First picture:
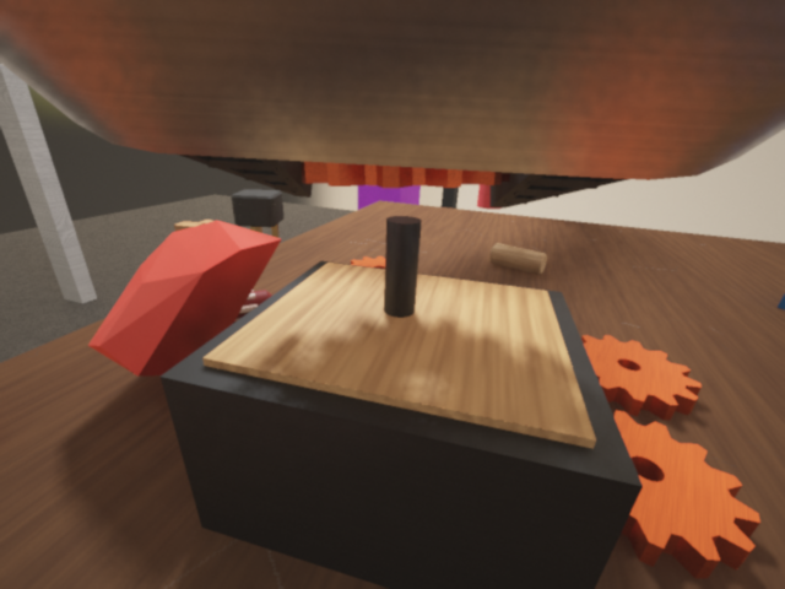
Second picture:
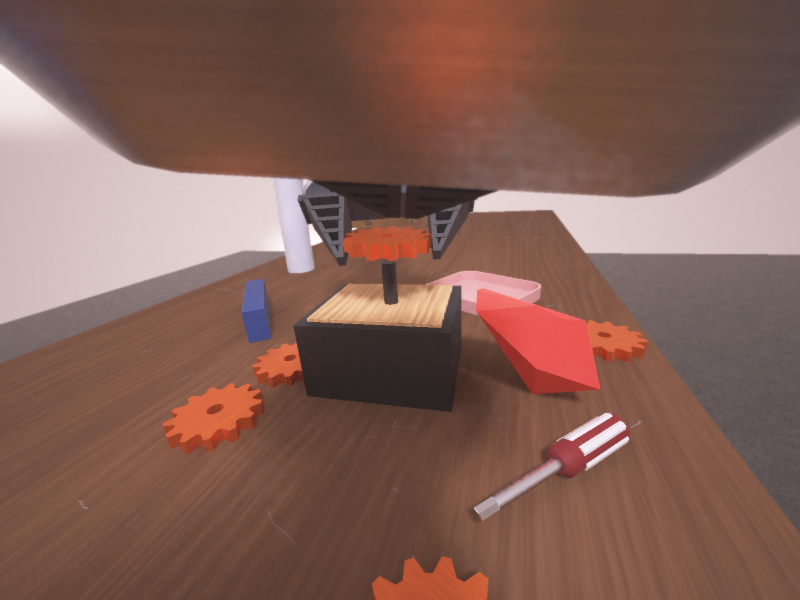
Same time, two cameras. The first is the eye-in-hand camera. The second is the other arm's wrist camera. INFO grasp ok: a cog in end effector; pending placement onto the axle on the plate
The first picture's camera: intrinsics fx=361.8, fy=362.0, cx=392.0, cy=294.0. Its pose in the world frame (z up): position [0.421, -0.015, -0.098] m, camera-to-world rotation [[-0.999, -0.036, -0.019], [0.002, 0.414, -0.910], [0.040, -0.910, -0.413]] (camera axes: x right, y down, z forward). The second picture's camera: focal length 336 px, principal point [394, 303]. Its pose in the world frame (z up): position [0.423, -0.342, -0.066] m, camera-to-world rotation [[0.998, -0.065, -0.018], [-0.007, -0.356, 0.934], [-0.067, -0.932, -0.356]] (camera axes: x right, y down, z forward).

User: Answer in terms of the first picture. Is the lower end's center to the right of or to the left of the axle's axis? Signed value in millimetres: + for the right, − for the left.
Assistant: -0.5
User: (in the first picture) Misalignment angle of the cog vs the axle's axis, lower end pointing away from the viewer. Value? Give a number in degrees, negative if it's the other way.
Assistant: -3
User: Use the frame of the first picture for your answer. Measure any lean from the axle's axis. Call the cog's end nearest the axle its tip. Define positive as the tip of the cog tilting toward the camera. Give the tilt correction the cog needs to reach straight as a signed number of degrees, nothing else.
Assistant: -3
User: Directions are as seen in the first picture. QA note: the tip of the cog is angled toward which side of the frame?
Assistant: Right
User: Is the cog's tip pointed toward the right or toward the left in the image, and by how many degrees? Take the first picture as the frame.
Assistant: Toward the right, 3°
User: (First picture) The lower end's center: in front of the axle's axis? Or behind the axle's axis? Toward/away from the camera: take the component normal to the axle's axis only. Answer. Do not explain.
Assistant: Behind
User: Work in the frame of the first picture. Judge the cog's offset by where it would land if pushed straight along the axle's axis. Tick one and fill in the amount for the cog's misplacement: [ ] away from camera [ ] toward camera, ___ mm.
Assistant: Away from camera, 3.8 mm
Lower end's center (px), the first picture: [404, 179]
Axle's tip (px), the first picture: [404, 219]
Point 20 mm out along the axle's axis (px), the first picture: [408, 144]
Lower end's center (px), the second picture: [387, 248]
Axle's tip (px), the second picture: [388, 262]
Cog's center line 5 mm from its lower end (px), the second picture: [387, 240]
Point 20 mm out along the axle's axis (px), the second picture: [386, 232]
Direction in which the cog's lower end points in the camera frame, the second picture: [0.02, 0.91, 0.41]
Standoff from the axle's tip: 10.5 mm
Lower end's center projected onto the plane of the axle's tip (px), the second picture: [388, 263]
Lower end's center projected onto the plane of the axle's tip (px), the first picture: [402, 216]
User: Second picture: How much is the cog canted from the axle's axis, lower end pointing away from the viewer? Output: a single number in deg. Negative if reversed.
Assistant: 4
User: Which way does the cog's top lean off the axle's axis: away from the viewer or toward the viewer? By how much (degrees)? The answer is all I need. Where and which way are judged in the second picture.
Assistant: 4 deg toward
